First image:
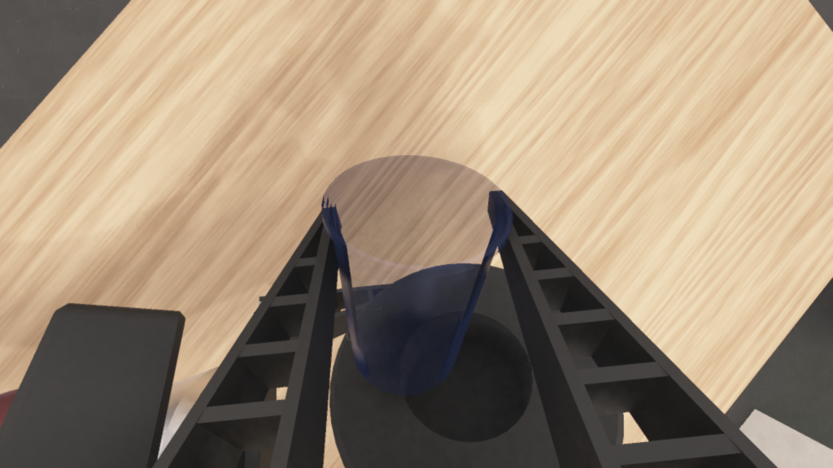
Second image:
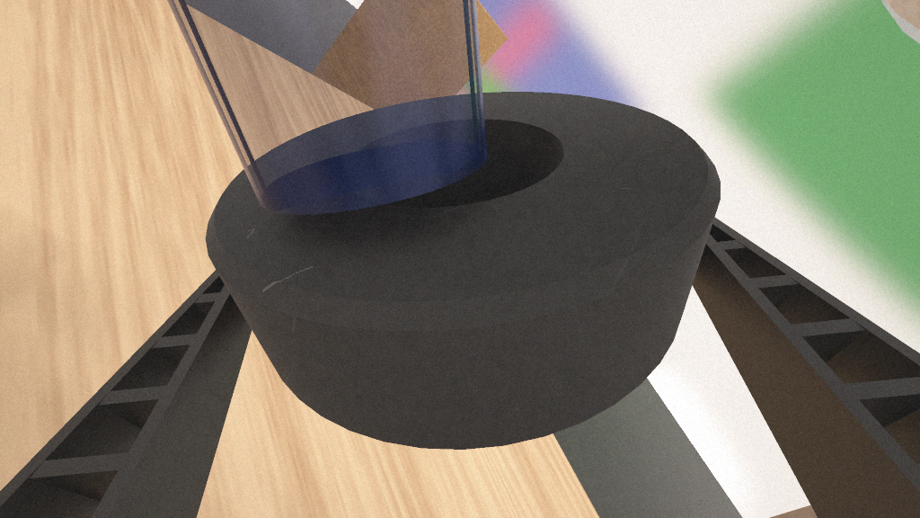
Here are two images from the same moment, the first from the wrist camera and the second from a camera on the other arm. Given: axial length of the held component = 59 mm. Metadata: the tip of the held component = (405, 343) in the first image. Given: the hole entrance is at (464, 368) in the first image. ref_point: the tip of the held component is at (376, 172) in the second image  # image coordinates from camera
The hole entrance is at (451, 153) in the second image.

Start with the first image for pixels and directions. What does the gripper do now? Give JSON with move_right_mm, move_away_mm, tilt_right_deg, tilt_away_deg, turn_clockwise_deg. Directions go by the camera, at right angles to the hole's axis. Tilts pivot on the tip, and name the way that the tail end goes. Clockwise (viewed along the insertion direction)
{"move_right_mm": 19.0, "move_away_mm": -7.4, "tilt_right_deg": -8, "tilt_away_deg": -4, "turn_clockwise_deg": 0}

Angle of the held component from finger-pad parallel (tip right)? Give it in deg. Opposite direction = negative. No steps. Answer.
-8
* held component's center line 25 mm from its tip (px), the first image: (409, 296)
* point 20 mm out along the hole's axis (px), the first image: (466, 338)
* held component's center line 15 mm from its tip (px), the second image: (350, 65)
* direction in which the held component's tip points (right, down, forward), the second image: [0.15, 0.88, 0.45]
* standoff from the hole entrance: 5 mm
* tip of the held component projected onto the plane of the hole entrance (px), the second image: (383, 200)
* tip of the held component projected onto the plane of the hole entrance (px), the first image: (406, 350)
